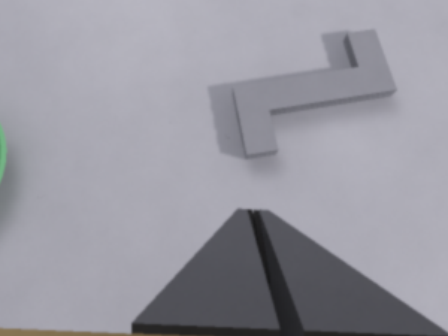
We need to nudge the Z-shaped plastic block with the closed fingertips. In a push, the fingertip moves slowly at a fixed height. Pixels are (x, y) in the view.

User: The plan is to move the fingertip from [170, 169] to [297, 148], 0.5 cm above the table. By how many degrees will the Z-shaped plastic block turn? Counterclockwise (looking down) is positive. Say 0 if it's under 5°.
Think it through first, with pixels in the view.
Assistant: In the view, it goes mostly right.
The center of mass is at [313, 91].
The push's line passes below the center of mass.
Pushing right, below the center of mass, turns it counterclockwise.
Answer: 17
